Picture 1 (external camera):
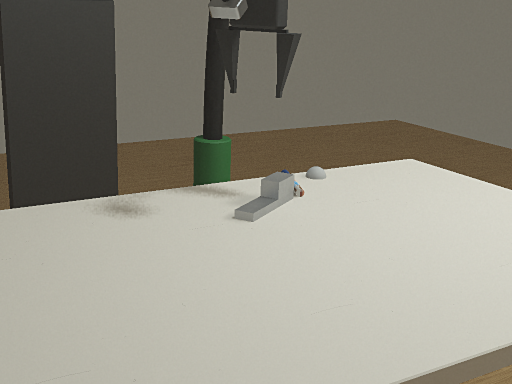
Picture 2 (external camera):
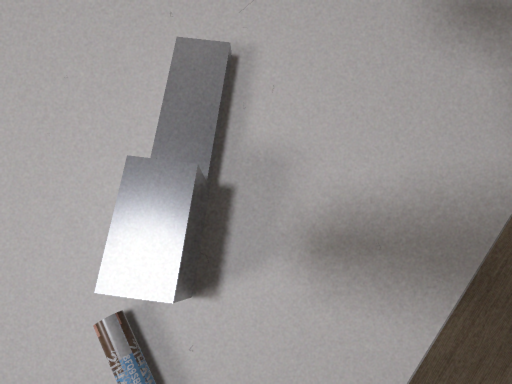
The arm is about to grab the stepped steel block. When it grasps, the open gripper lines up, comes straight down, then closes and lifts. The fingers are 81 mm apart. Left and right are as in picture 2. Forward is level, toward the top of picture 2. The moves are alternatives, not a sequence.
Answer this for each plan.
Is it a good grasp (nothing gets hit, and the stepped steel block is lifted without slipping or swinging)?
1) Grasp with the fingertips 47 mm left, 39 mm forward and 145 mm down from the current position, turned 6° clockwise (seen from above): Yes
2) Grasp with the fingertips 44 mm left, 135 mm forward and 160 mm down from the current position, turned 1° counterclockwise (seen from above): No
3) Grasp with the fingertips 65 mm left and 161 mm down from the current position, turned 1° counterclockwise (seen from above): No
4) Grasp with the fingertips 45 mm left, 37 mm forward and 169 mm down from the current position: Yes
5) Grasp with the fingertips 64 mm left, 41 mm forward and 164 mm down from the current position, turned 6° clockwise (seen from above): Yes
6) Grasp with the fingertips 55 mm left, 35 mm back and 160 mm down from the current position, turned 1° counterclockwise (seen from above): No
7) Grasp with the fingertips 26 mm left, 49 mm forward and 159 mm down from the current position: No
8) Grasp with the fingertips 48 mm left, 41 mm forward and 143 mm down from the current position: Yes
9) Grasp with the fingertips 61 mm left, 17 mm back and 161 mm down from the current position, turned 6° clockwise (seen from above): No
